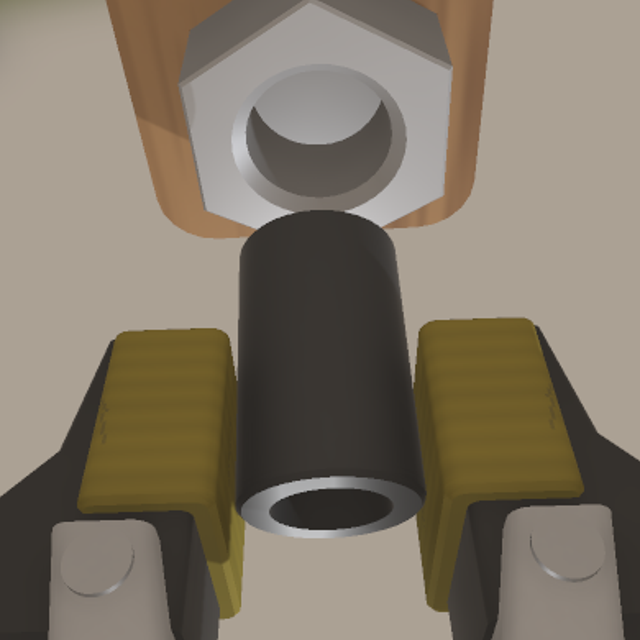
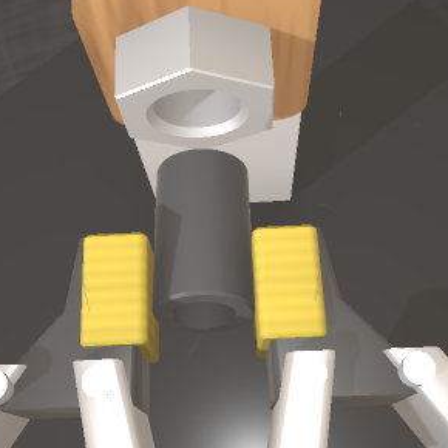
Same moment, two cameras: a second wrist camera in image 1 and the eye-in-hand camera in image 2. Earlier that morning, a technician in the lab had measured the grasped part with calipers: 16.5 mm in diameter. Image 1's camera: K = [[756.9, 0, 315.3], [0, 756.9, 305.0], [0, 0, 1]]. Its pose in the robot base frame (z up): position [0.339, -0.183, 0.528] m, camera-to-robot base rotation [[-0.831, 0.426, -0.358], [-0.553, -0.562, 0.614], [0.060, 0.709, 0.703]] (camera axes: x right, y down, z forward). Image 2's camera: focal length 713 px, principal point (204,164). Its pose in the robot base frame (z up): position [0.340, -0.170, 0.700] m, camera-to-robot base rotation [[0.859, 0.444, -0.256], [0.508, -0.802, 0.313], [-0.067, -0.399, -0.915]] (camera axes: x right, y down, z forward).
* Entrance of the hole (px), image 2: (197,115)
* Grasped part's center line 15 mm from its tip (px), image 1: (324,387)
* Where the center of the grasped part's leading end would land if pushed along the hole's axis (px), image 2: (199,103)
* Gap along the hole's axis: 14.8 mm
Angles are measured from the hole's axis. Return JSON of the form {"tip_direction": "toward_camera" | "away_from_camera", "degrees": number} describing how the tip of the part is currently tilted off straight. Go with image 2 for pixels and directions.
{"tip_direction": "away_from_camera", "degrees": 11}
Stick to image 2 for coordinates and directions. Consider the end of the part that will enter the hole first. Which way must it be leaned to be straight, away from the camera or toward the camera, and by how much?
Toward the camera, 11°
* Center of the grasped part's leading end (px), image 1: (317,261)
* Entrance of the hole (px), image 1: (319,145)
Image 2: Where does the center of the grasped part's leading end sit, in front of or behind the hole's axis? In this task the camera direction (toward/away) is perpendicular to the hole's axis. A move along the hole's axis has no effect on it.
In front
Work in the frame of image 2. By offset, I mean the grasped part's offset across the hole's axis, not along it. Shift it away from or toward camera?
Away
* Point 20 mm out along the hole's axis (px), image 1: (323,260)
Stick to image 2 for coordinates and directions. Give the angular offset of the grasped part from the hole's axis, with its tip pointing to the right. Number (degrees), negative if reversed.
1
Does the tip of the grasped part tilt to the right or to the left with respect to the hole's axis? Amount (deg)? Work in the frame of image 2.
1 deg right
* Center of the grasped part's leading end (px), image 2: (202,175)
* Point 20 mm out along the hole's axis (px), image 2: (201,211)
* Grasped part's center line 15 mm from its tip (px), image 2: (203,249)
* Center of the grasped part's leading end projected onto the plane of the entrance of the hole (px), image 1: (315,179)
